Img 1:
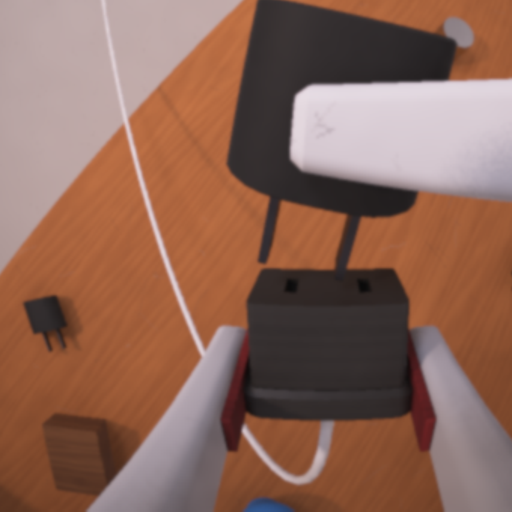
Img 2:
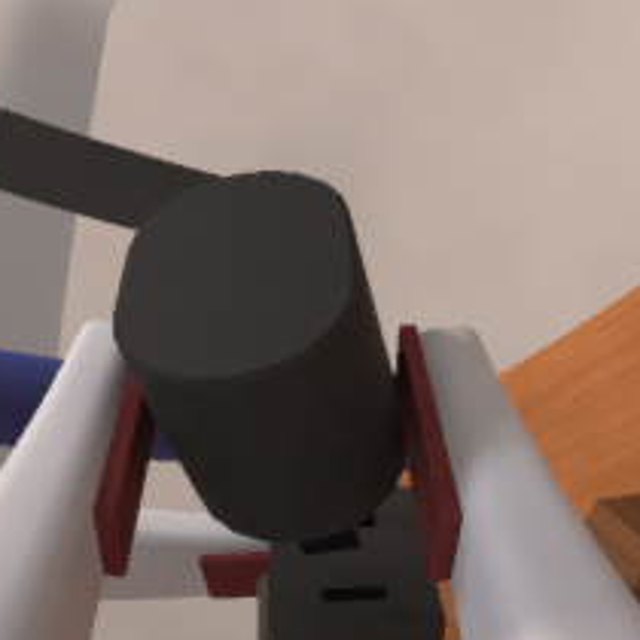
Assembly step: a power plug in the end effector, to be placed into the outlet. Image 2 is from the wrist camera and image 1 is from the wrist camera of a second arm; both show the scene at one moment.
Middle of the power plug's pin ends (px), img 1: (301, 263)
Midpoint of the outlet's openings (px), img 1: (327, 285)
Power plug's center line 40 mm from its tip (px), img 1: (356, 28)
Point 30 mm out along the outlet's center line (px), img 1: (327, 117)
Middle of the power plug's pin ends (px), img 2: (329, 505)
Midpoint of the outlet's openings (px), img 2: (350, 556)
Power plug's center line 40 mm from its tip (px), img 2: (238, 273)
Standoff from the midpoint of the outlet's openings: 5 mm
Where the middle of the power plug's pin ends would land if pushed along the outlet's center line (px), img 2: (328, 532)
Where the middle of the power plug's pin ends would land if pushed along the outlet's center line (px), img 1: (302, 289)
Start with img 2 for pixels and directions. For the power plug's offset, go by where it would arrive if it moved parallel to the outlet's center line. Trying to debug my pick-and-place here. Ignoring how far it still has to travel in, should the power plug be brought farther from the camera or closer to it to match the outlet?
Closer
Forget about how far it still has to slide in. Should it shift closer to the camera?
Yes
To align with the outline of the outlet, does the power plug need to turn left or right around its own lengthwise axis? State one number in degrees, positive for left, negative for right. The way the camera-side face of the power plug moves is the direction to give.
-1
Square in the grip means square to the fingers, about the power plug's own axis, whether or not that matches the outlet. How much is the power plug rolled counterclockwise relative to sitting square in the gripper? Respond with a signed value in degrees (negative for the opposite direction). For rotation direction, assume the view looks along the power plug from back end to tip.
+2
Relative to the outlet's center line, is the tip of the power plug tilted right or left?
Right
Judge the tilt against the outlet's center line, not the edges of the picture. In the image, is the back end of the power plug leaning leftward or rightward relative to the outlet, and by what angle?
Leftward, 13°
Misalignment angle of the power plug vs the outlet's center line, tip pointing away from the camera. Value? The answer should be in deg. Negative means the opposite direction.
+14
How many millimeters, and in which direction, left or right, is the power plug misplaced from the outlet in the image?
3 mm, left
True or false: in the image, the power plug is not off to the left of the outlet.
False
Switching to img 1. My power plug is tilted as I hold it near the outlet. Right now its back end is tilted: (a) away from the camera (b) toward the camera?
b
